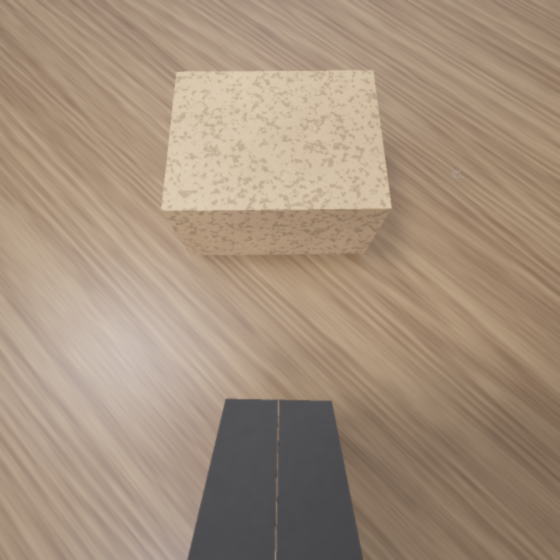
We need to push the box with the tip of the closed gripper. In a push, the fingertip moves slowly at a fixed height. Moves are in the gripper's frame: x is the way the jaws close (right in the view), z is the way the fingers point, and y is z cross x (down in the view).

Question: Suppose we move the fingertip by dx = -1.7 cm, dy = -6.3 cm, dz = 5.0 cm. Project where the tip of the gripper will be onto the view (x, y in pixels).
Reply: (232, 161)

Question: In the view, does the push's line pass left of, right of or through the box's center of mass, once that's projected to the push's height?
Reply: Left of it

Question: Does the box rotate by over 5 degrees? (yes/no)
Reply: yes
